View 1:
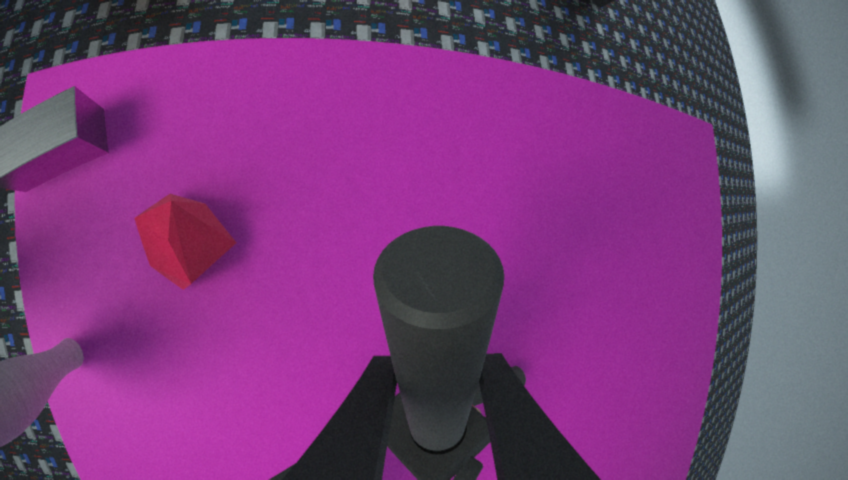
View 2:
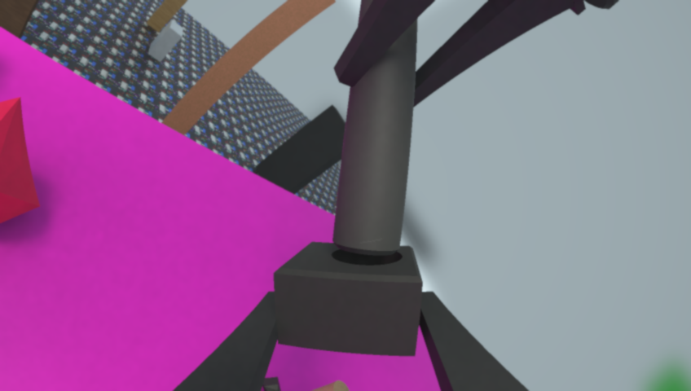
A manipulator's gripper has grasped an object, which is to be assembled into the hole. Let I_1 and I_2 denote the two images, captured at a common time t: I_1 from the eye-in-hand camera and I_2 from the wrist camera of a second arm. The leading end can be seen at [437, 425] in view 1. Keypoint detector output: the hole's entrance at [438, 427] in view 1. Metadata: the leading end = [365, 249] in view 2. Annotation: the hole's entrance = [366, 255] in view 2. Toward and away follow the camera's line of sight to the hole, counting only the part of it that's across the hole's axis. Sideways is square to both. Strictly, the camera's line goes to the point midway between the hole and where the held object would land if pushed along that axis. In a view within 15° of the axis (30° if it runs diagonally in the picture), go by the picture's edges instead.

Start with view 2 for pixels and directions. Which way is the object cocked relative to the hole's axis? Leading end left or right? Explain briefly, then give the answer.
Leading end at [365, 249]
50 mm back along its center line: [380, 107]
If it were straight, that would be at [368, 103]
The difference has a component of 12.6 px right
At about 2.88 px/mm, that's 12.6 / 2.88 = 4.4 mm
Its back end leans asin(4.4 / 50) = 5° that way, so its leading end points left
Answer: Left

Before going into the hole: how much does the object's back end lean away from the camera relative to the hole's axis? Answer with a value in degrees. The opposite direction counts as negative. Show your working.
If it were straight, the object would be seen about 76° from end-on
It's seen about 81° from end-on
Its back end leans 81 - 76 = 5° farther from the camera, so its leading end points closer to the camera
Answer: 5
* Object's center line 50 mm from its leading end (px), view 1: [437, 385]
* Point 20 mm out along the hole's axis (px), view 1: [432, 415]
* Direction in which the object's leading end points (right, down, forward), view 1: [0.01, 0.69, 0.72]
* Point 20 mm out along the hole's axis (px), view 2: [368, 196]
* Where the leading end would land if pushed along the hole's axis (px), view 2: [365, 254]
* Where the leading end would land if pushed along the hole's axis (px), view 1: [437, 426]

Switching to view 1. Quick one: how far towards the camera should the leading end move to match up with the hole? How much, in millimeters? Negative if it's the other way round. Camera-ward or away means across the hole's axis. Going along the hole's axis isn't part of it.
0.6

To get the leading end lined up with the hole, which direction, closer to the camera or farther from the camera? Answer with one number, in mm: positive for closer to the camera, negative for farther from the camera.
0.6
